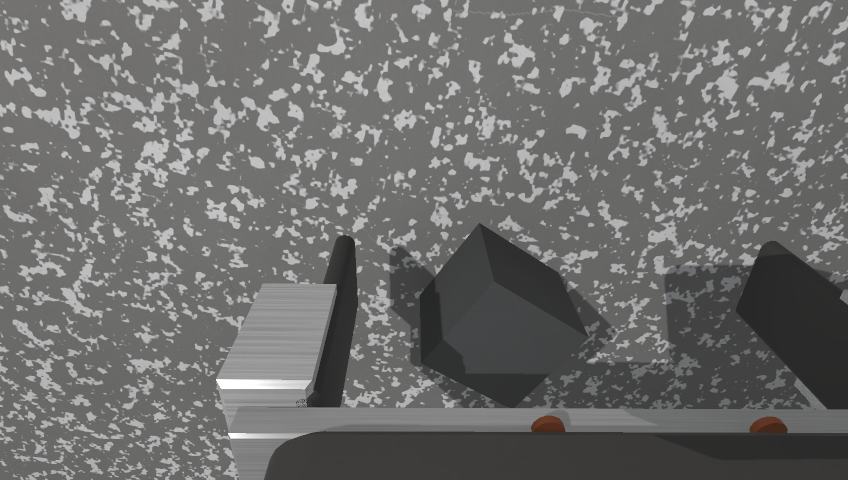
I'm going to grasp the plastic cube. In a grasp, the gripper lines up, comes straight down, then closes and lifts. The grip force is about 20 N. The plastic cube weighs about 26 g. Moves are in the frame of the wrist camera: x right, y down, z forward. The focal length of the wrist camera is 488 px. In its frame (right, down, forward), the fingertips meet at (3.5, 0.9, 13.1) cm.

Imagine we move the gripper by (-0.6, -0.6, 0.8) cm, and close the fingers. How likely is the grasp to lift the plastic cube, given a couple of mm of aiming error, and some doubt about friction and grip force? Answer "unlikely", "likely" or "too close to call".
too close to call
